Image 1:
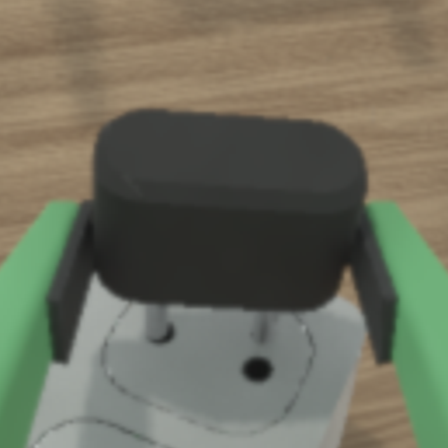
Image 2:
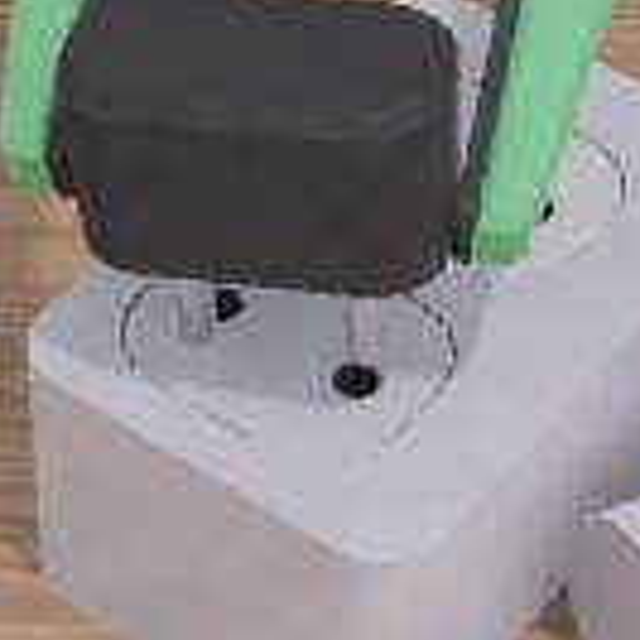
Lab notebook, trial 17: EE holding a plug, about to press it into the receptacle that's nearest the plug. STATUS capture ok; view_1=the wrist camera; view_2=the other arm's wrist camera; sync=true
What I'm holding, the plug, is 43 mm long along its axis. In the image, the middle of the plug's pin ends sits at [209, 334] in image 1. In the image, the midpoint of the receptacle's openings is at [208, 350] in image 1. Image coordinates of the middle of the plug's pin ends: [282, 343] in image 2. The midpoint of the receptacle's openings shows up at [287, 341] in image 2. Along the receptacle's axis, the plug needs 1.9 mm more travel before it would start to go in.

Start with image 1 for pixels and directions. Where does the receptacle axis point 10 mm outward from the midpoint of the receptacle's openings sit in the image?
[207, 317]

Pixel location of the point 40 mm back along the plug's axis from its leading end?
[231, 164]

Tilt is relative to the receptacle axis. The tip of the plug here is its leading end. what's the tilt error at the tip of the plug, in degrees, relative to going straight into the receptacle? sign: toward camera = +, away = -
+2°

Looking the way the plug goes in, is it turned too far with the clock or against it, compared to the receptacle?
Against it

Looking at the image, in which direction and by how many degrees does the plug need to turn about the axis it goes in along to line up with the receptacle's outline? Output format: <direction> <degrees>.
clockwise 25

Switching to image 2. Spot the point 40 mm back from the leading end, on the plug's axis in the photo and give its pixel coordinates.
[254, 69]

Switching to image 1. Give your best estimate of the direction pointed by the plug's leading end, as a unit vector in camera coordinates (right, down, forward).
[-0.09, 0.79, 0.60]

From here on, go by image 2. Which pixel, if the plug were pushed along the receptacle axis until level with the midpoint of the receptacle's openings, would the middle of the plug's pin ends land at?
[281, 355]

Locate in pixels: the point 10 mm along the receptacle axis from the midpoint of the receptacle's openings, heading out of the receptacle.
[290, 277]

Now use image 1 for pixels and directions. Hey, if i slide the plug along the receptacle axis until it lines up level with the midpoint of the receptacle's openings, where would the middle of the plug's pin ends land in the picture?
[209, 340]

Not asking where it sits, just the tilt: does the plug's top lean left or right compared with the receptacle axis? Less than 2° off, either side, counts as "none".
right

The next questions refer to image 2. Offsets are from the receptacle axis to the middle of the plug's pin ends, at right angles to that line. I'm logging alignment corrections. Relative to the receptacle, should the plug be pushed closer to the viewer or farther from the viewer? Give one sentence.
It should be pushed farther from the viewer.

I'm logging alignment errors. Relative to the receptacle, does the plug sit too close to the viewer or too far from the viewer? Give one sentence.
It sits too close to the viewer.
